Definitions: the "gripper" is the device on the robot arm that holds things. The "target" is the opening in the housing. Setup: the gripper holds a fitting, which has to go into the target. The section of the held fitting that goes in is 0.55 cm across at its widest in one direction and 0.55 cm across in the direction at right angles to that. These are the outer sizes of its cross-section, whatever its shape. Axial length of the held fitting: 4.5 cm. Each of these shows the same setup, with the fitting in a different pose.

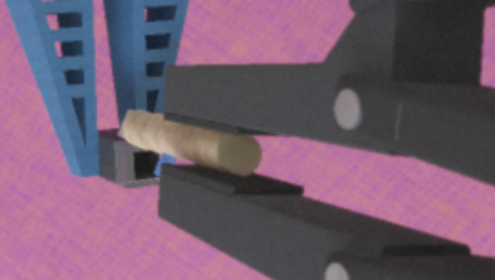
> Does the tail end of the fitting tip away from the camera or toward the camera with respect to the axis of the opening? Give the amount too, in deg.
Toward, 3°
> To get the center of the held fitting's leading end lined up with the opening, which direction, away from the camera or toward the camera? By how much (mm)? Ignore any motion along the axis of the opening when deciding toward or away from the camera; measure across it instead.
Away, 8.7 mm
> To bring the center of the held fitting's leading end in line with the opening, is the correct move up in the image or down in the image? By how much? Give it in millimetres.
Down, 6.5 mm
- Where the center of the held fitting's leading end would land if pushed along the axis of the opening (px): [120, 123]

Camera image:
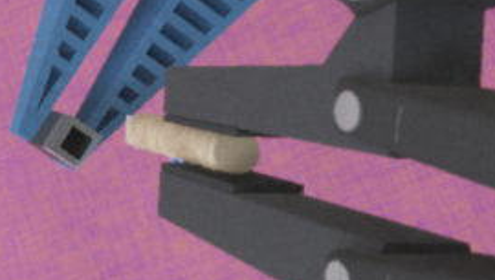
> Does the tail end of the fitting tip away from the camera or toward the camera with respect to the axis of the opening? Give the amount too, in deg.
Toward, 3°
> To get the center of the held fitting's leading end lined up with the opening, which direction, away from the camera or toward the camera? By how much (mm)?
Toward, 1.7 mm
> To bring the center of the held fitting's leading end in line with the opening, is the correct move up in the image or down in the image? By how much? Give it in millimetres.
Down, 6.6 mm
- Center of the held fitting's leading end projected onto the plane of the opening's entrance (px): [90, 117]

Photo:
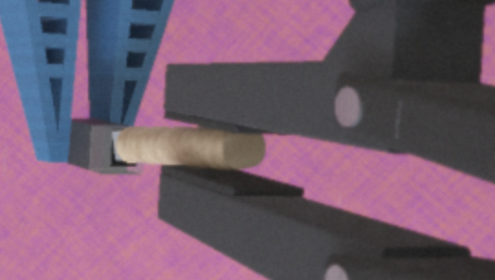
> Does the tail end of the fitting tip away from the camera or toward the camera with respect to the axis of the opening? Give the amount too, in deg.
Toward, 6°
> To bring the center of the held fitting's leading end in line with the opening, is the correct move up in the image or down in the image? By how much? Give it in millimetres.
Down, 1.6 mm
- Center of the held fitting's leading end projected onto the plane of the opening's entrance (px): [124, 143]

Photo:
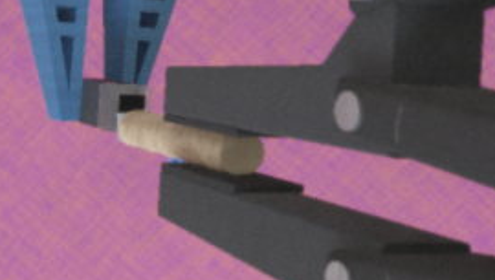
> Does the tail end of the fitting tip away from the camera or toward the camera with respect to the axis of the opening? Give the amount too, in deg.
Toward, 3°
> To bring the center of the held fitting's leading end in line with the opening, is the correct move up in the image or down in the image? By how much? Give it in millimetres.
Up, 3.4 mm
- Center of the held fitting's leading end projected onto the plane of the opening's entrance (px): [128, 125]

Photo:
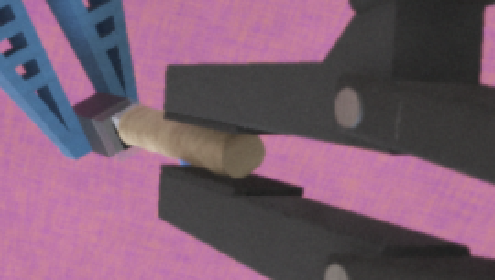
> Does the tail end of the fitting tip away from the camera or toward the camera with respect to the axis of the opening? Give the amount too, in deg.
Away, 1°
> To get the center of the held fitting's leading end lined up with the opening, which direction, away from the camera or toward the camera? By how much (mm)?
Away, 1.5 mm
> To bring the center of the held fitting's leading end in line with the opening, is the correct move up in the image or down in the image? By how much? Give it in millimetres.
Down, 1.6 mm
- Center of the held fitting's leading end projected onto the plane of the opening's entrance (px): [126, 121]

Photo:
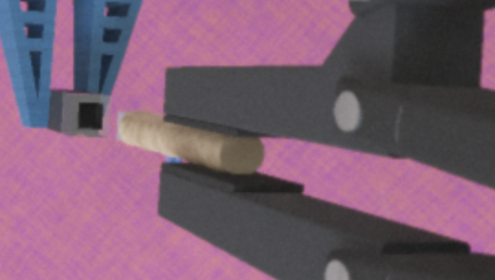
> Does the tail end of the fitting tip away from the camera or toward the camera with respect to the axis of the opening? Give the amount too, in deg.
0°
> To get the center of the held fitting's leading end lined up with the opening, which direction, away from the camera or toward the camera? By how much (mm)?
0.0 mm
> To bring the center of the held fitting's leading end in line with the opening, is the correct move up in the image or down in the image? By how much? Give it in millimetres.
0.0 mm
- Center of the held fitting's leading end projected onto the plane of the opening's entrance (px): [90, 116]

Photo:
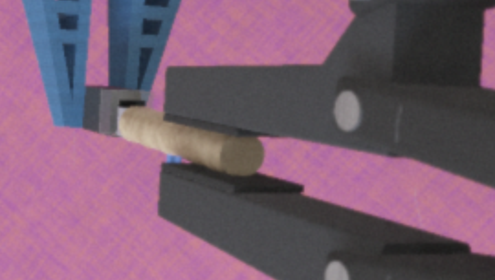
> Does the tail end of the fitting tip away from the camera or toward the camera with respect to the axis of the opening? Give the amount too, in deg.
0°
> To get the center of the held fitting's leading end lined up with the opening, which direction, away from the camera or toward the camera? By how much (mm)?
Away, 1.0 mm
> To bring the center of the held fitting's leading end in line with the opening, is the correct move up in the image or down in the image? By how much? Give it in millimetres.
Up, 1.5 mm
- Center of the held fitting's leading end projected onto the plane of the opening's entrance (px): [125, 120]

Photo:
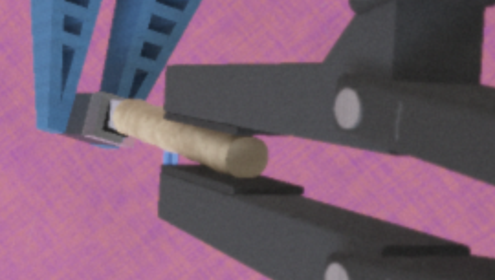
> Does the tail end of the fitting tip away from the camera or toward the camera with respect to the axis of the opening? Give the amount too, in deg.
Away, 2°
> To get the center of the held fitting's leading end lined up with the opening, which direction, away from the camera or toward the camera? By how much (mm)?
Away, 0.9 mm
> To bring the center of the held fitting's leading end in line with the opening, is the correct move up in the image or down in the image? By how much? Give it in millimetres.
Down, 1.4 mm
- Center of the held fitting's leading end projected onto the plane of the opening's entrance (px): [114, 112]
